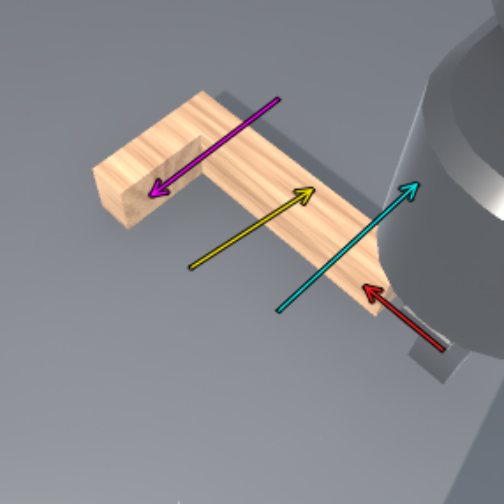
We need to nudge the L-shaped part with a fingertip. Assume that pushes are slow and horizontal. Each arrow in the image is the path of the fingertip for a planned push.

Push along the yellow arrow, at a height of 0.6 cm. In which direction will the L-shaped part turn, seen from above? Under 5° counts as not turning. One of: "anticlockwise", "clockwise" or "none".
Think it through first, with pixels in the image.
The push goes from [191, 267] to [311, 190].
In the image, it goes mostly right.
The center of mass is at [247, 190]. Projected to the push's height, it's at [247, 200].
The push's line passes below the center of mass.
Pushing right, below the center of mass, turns it counterclockwise.
Answer: anticlockwise
